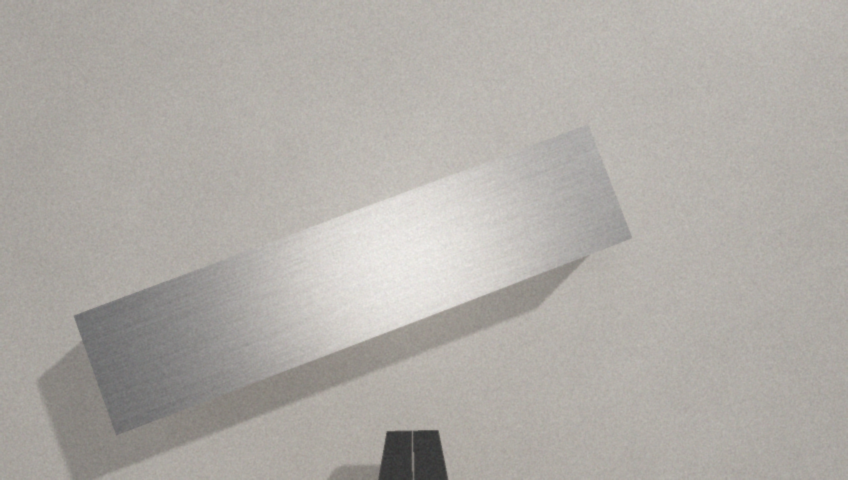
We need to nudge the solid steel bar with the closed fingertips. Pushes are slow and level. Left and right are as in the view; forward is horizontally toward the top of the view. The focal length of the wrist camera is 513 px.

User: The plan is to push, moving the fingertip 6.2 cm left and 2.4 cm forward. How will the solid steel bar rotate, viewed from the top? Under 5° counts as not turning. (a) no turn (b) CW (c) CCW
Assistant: b

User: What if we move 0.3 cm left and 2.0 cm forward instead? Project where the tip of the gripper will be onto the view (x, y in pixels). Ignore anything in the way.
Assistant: [402, 365]

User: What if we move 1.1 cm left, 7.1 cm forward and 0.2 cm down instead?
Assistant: [375, 181]
